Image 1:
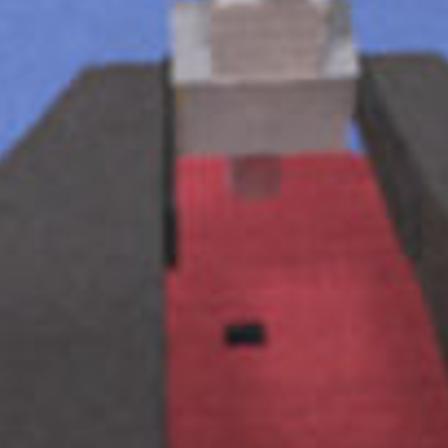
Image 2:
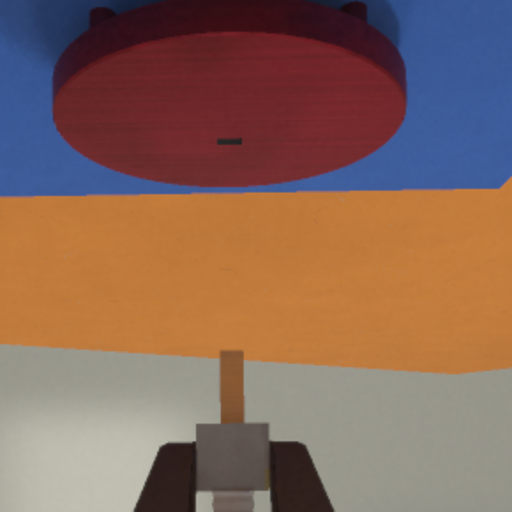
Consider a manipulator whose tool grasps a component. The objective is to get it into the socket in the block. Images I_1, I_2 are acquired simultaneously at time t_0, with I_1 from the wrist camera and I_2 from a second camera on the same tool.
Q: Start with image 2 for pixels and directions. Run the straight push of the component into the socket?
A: Yes. It's lined up and straight, so push it straight in.
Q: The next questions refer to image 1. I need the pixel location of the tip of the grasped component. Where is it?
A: (254, 185)
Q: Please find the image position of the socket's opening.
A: (245, 334)
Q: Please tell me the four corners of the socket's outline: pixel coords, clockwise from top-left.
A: (223, 322), (265, 320), (267, 346), (224, 348)
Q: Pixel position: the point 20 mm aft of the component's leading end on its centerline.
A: (260, 89)
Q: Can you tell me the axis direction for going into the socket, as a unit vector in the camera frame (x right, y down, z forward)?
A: [0.03, 0.54, 0.84]
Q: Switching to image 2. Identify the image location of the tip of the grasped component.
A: (231, 351)
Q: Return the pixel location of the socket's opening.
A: (229, 141)
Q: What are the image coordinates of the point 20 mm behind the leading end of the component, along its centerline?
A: (232, 446)
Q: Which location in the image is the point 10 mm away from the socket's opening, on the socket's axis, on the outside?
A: (229, 188)
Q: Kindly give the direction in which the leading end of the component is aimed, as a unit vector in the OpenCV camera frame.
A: [-0.01, -1.00, 0.01]
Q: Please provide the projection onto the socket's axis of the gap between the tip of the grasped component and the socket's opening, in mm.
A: 44.2
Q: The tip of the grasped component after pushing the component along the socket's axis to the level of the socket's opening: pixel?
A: (229, 141)
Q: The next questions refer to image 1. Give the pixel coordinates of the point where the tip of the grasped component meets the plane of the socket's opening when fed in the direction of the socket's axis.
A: (245, 334)
